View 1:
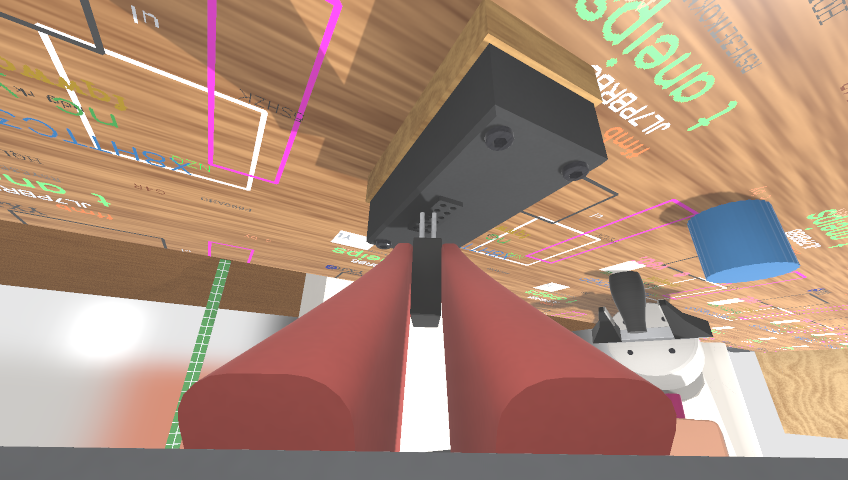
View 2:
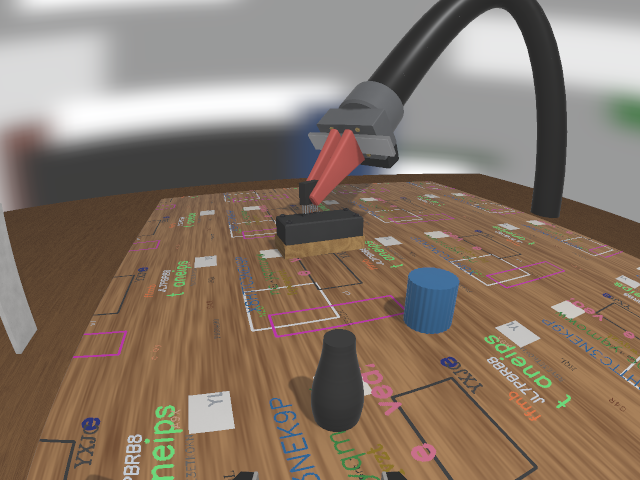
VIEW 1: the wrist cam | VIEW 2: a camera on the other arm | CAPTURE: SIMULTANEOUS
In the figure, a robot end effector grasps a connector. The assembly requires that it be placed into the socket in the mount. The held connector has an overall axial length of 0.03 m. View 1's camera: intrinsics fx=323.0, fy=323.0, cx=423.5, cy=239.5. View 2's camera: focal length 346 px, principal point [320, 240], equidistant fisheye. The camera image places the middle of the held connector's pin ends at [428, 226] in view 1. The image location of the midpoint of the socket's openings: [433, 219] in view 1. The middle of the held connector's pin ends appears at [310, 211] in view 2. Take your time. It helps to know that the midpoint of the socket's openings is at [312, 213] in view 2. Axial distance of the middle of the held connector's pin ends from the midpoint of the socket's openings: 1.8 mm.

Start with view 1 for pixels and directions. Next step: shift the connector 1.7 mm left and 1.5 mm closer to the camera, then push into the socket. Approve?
Not yet. That move goes the wrong way. Roll the connector 28° clockwise, as seen from its rear end. Move the connector 1.7 mm right and 1.5 mm closer to the camera. Then push it straight in.
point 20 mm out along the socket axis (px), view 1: [432, 279]
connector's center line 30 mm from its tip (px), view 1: [425, 320]
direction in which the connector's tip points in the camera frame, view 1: [0.03, -0.92, 0.39]
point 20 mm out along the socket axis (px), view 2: [312, 193]
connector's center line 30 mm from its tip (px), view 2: [309, 181]
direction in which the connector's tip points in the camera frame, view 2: [0.02, 0.94, 0.33]
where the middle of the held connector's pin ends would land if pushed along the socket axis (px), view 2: [310, 213]
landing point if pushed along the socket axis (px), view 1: [428, 221]
